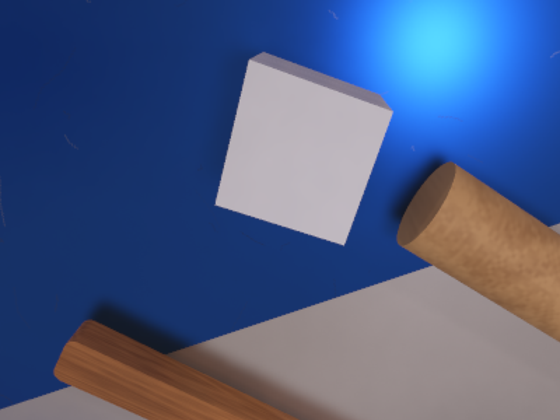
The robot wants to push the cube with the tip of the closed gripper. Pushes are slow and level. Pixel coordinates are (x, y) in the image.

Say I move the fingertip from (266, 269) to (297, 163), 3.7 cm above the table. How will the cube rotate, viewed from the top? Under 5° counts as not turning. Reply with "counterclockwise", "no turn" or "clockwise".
no turn
